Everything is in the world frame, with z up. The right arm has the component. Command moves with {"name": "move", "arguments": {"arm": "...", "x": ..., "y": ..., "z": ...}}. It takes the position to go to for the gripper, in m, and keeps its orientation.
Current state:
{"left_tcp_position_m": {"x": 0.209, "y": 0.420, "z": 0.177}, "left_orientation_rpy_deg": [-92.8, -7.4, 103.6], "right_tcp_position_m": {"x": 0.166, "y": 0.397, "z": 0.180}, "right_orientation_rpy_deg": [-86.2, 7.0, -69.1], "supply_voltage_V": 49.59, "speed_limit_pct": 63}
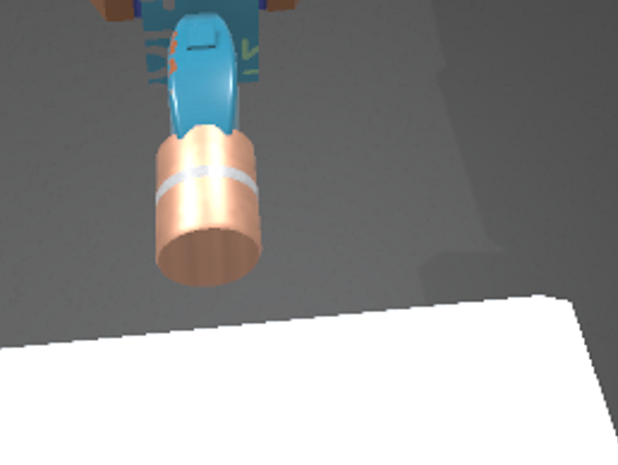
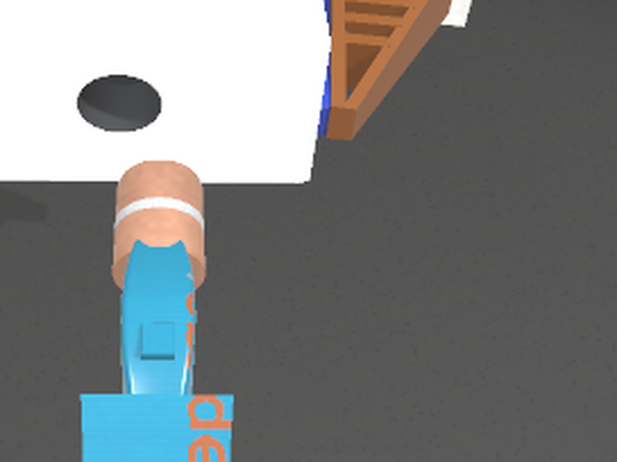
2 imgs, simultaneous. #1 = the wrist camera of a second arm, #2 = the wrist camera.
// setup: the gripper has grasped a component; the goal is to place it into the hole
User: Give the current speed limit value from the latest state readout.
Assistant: 63%
